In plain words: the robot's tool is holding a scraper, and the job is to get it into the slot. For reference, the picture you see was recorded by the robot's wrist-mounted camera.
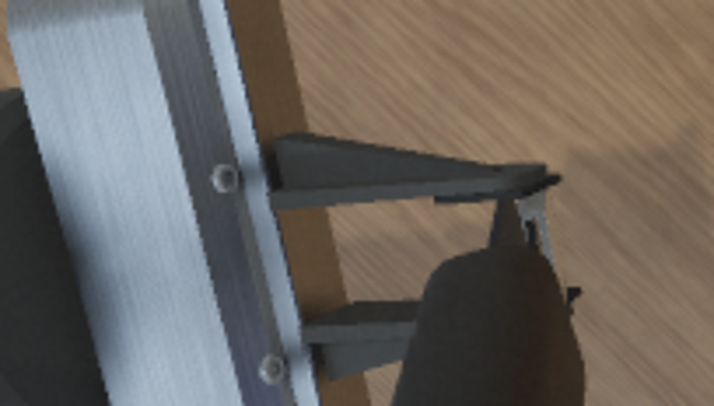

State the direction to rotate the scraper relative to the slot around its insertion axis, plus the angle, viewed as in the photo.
clockwise, 6°
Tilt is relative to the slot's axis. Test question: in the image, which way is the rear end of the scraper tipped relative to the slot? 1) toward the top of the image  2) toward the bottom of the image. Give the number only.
2
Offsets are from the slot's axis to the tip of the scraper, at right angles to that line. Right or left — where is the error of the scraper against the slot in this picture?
Left
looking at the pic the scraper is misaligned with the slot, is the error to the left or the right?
to the left
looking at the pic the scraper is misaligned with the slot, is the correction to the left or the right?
to the right
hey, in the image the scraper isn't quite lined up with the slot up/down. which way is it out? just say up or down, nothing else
up
